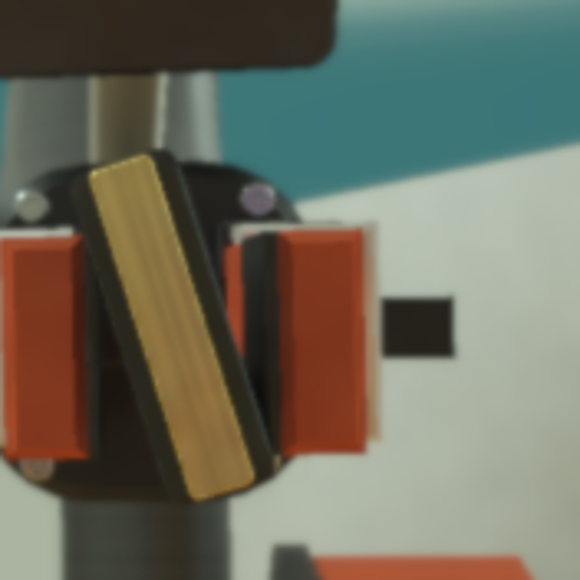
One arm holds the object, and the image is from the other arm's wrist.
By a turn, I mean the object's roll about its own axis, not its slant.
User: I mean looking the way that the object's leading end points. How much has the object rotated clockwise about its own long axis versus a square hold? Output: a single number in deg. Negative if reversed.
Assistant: +16
